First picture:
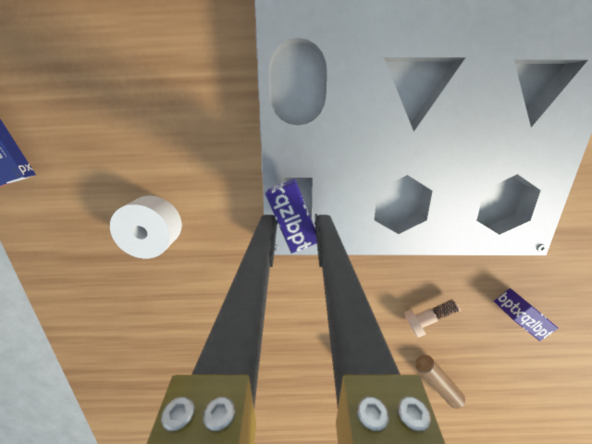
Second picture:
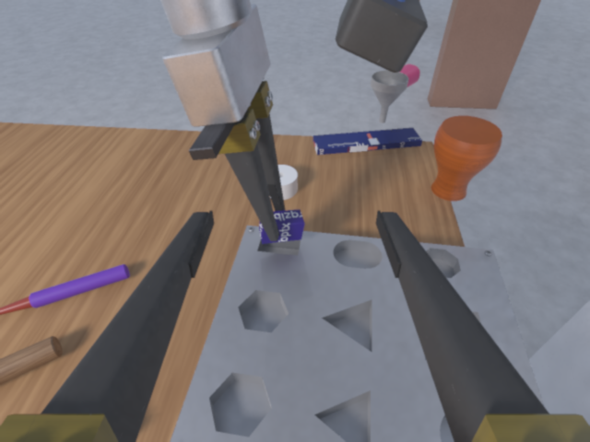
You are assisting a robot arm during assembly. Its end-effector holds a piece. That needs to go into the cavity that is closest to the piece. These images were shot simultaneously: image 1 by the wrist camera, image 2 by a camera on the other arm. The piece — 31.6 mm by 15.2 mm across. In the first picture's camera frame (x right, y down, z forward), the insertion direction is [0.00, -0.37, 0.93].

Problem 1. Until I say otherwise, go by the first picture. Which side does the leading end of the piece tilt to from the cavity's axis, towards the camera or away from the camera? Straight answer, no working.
away

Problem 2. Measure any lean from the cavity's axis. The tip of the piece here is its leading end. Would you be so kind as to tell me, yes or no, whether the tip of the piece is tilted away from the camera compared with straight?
Yes

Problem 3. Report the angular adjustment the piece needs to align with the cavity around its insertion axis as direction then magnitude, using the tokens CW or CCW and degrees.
CW 22

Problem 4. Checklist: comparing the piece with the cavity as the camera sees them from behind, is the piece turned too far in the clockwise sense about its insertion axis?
No

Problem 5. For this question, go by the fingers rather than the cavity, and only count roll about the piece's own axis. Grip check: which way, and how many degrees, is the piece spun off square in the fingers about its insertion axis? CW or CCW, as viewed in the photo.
CCW 22°
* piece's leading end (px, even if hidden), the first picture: [292, 210]
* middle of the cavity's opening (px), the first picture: [297, 205]
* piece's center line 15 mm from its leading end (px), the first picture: [293, 216]
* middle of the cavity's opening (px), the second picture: [279, 245]
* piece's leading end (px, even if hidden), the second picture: [280, 235]
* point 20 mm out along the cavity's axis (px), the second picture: [278, 228]
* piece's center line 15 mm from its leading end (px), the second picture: [281, 222]
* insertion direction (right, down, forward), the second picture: [0.02, 0.71, 0.70]
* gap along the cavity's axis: 9.7 mm
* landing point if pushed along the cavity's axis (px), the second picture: [280, 243]
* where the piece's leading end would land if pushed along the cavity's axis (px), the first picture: [293, 204]

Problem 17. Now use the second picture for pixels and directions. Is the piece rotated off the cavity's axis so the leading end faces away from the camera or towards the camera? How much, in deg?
3° away

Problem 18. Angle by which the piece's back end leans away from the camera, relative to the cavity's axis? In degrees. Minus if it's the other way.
-3
